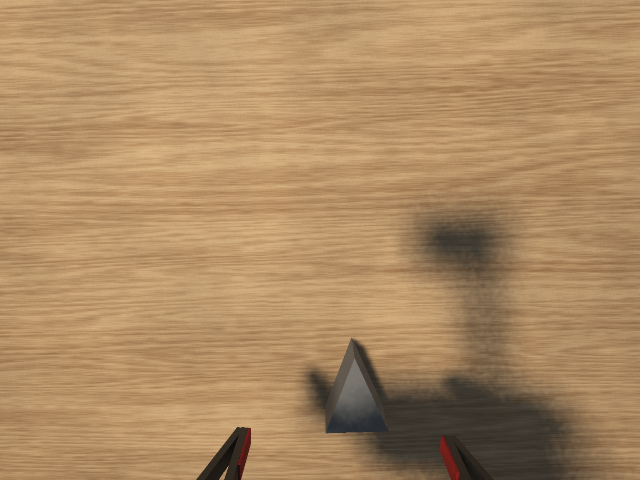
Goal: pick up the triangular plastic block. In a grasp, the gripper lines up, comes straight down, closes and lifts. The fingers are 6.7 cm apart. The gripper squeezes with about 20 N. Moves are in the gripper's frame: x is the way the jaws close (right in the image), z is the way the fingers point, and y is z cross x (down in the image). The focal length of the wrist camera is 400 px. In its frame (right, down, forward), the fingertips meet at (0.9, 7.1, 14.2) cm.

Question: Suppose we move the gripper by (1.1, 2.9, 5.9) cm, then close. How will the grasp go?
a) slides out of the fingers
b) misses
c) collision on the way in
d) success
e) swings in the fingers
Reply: d
